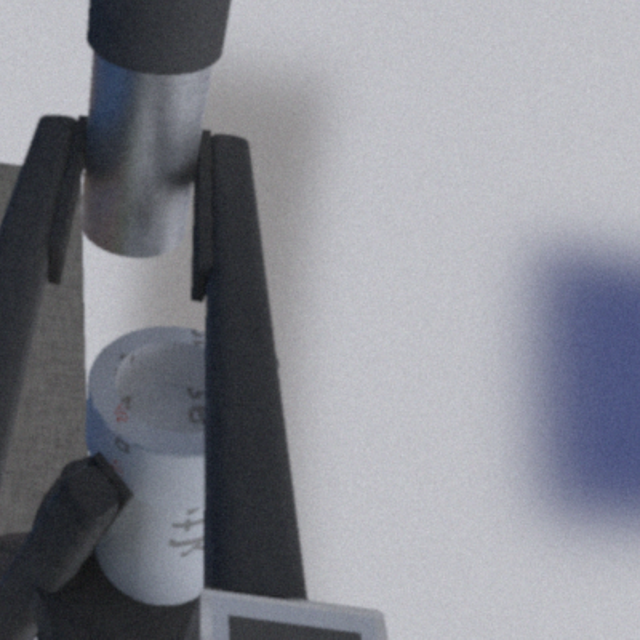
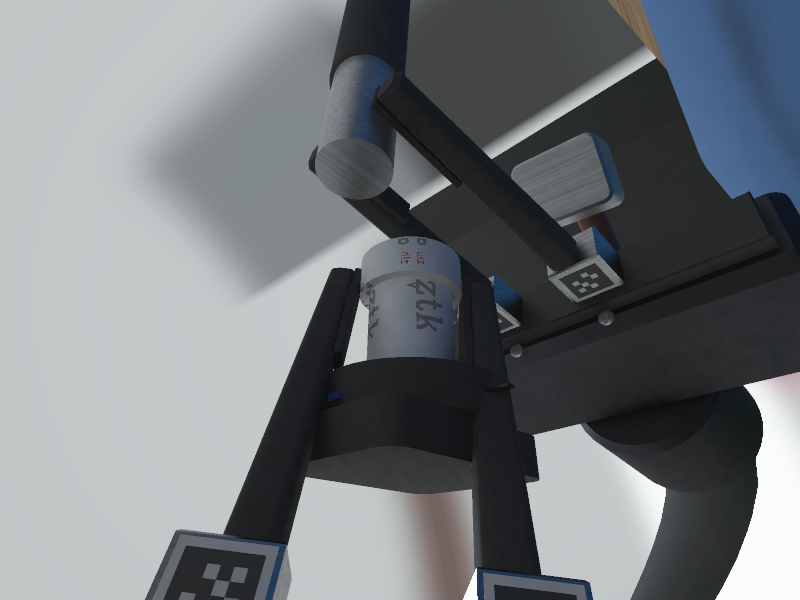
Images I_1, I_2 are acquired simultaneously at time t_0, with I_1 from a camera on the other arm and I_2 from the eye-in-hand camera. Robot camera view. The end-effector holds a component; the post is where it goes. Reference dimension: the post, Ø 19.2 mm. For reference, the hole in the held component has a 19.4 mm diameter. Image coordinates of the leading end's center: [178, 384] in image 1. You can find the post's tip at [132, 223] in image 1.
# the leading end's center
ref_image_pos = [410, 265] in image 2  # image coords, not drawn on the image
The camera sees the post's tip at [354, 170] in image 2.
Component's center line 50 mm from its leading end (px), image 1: [153, 589]
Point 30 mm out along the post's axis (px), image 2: [339, 267]
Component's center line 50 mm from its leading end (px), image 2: [410, 445]
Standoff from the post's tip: 6.8 mm
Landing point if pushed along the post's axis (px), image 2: [411, 246]
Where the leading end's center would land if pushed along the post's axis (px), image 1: [183, 353]
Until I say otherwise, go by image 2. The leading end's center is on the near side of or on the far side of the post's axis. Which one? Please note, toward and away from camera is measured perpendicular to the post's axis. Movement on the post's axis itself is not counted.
Far side
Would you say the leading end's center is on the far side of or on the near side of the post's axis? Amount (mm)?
Far side, 26.4 mm
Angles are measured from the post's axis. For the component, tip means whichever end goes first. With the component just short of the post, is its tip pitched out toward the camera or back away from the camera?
Out toward the camera
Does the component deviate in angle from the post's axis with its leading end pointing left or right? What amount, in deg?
Left, 3°
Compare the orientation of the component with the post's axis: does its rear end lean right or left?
Right
